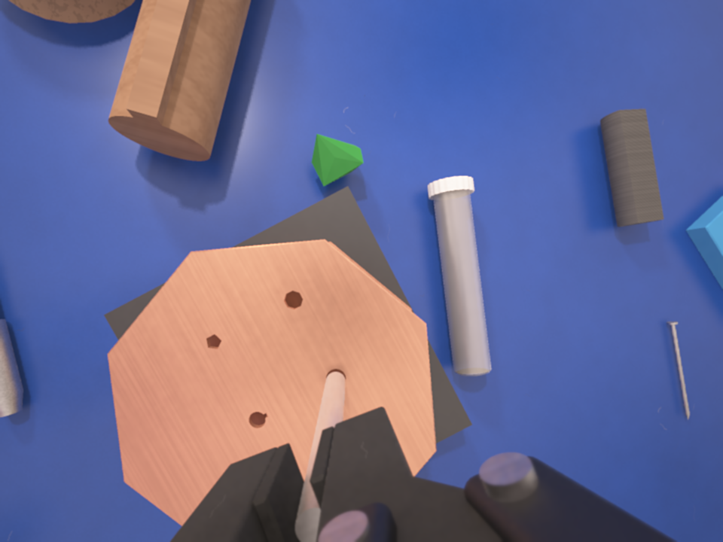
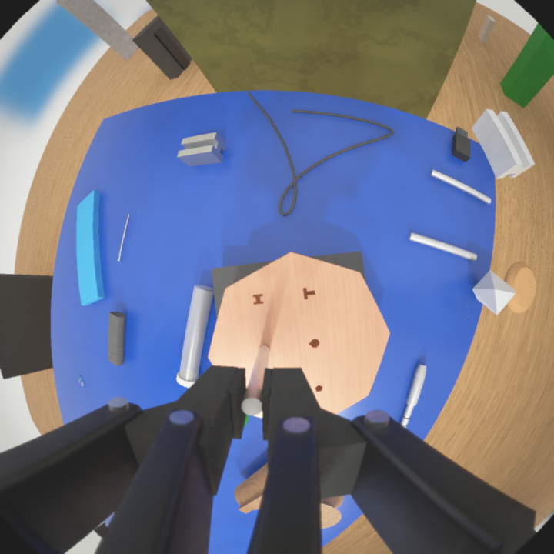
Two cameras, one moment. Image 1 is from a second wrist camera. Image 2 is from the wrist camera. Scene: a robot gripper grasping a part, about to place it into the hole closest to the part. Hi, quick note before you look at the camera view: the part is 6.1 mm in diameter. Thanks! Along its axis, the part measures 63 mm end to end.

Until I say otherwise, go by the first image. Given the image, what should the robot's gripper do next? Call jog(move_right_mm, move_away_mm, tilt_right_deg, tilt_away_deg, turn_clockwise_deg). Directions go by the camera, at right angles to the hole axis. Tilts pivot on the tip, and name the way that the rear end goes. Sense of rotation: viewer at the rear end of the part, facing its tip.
jog(0.0, 0.0, 0, 0, 0)
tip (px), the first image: (335, 381)
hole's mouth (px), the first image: (335, 378)
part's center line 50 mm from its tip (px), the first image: (322, 476)
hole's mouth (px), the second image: (264, 349)
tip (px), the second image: (264, 350)
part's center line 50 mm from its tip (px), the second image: (256, 388)
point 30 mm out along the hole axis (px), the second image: (260, 367)
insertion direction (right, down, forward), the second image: [0.00, 0.06, 1.00]
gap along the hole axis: 2.4 mm
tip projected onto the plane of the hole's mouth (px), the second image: (264, 349)
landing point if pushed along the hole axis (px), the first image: (336, 378)
